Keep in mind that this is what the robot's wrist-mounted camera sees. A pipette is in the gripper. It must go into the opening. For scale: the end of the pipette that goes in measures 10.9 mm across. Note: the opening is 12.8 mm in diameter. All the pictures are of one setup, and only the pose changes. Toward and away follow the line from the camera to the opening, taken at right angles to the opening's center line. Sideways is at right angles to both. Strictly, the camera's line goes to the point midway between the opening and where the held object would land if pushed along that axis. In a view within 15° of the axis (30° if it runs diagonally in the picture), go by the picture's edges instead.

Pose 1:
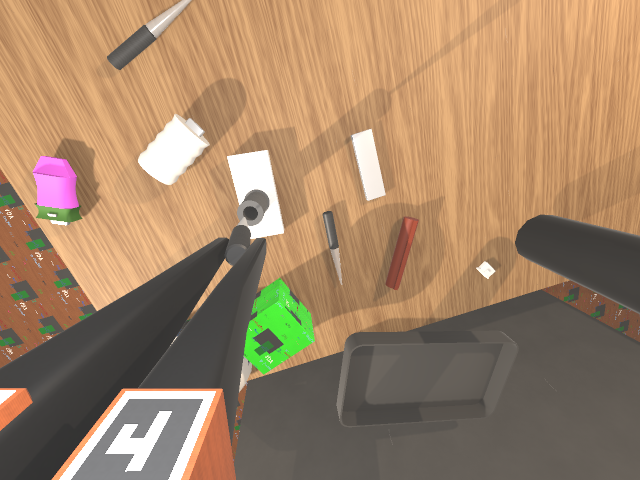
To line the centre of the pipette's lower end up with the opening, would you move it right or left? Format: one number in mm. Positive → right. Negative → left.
2.3
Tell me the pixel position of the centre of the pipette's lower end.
(244, 218)
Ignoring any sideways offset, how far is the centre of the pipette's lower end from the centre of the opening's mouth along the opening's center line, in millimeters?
Unclear when looking along the axis: about 0 to 20 mm. A look from the side would settle it.

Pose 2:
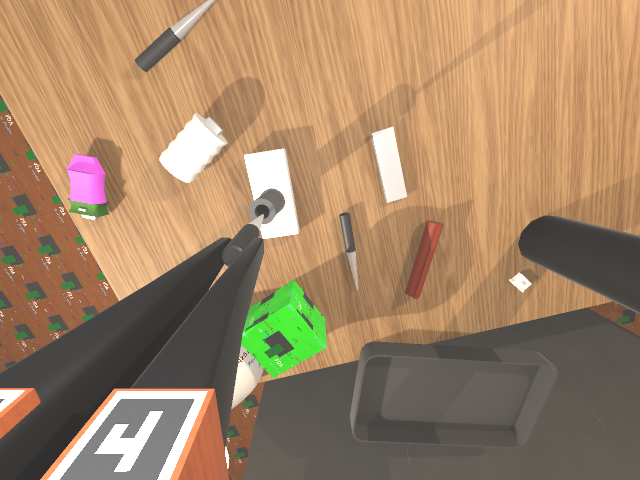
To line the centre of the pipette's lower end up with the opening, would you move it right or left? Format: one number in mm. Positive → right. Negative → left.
-0.4
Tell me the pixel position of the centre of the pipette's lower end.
(262, 215)
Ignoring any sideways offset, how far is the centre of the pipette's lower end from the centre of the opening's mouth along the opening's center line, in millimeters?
Unclear from this far: about 0 to 14 mm. A closer look would settle it.

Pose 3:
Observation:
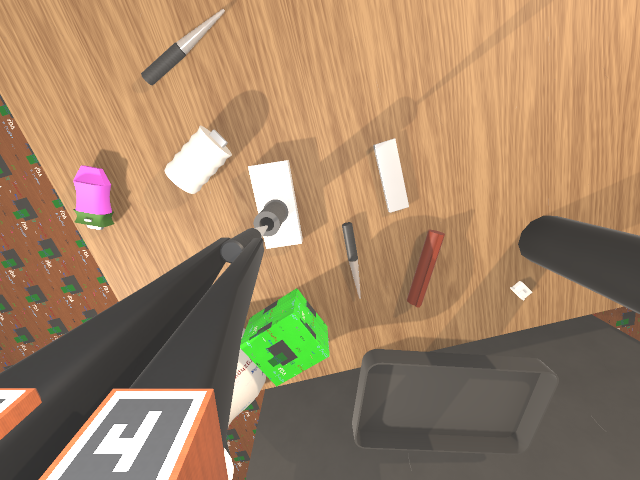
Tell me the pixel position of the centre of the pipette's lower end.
(266, 226)
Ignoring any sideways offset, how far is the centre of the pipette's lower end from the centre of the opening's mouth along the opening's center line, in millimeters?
Unclear from this far: about 0 to 14 mm. A closer look would settle it.

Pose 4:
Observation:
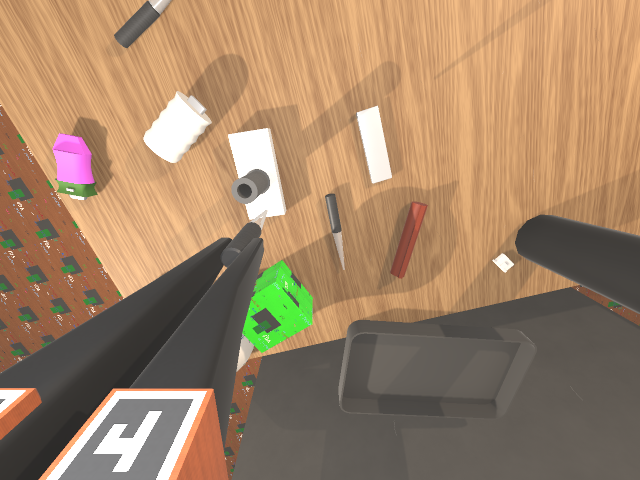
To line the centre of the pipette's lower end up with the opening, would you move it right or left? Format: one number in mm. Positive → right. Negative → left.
-19.8
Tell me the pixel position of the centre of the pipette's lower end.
(266, 210)
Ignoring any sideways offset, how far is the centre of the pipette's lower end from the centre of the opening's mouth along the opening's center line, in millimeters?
Unclear from this far: about 0 to 25 mm. A closer look would settle it.

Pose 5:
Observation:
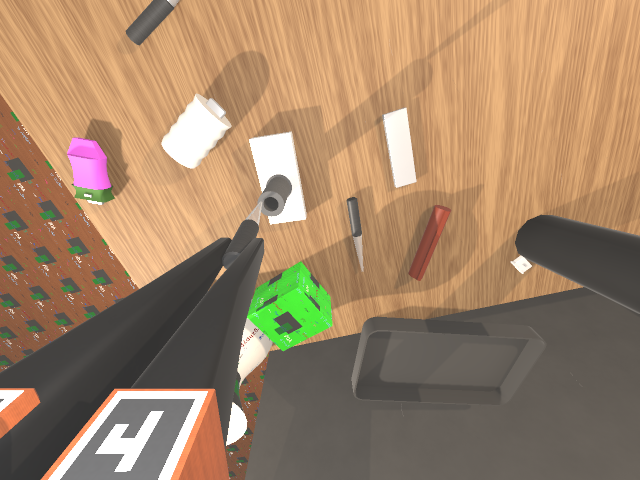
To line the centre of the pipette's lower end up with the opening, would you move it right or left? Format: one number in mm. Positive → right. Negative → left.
7.8
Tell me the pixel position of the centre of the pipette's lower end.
(261, 202)
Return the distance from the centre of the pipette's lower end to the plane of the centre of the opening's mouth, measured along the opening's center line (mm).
1.5 mm

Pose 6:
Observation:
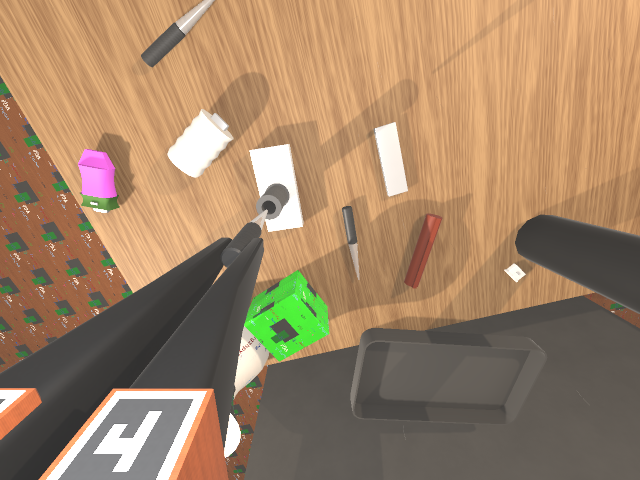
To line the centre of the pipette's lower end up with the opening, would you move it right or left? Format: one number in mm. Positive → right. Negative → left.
0.0
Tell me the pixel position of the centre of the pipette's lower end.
(266, 210)
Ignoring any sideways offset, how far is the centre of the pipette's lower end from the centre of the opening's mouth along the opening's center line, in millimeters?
Unclear from this far: about 1 to 26 mm. A closer look would settle it.

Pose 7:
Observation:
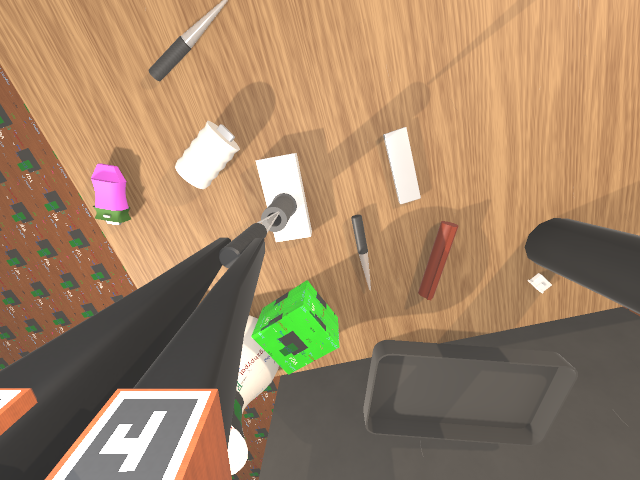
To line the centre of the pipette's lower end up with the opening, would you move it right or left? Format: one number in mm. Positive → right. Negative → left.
-4.3
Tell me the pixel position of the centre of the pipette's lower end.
(278, 212)
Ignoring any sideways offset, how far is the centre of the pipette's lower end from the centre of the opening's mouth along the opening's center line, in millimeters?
Unclear from this far: about 0 to 16 mm. A closer look would settle it.

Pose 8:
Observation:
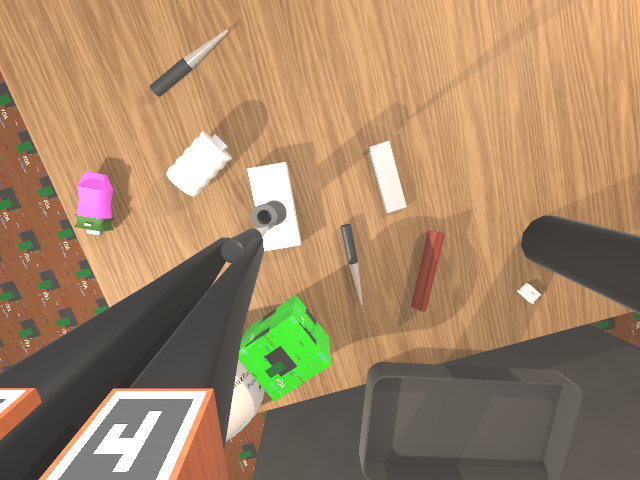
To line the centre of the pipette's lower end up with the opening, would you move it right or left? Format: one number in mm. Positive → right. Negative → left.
-2.7
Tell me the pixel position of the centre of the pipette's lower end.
(267, 227)
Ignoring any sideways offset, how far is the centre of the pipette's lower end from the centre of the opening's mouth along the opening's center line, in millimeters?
Unclear when looking along the axis: about 0 to 15 mm. A look from the side would settle it.
